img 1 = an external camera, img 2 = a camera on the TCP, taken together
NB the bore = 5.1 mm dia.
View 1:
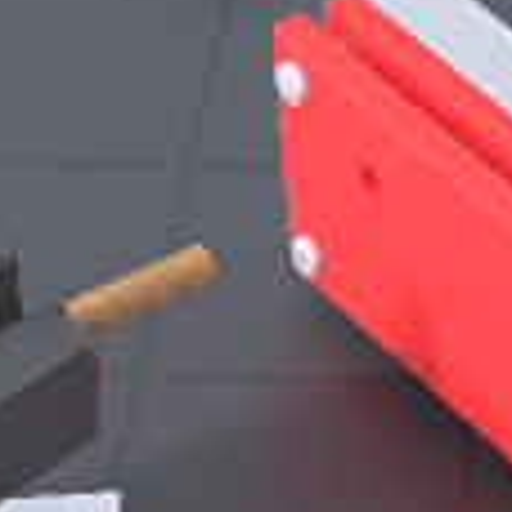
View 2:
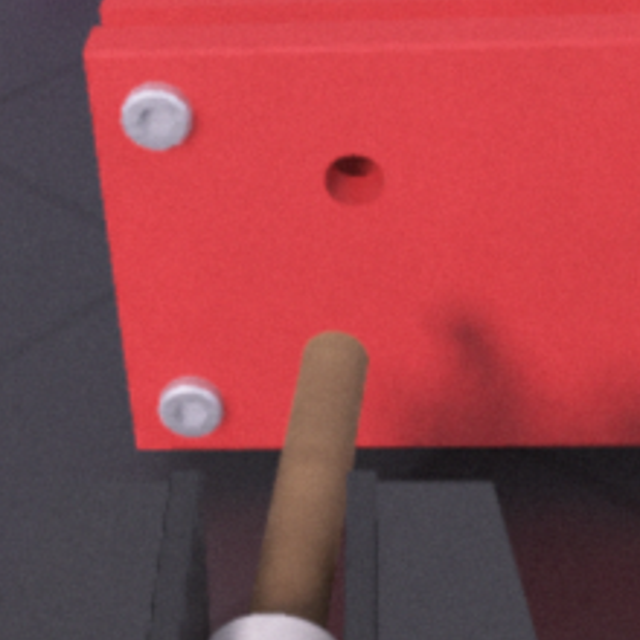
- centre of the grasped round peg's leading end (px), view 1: (206, 262)
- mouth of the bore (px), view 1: (371, 182)
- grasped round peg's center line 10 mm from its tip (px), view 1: (132, 295)
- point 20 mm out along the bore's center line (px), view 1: (234, 248)
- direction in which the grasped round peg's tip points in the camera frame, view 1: [0.77, -0.35, 0.54]
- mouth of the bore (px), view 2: (354, 180)
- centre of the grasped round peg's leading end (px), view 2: (336, 358)
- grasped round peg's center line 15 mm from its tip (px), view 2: (309, 501)
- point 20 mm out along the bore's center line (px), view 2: (339, 325)
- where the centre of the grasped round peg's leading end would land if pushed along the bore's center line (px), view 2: (354, 180)
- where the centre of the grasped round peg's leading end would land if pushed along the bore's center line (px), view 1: (371, 182)

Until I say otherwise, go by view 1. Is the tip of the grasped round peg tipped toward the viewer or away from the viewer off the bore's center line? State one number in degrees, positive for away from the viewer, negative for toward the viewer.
-2
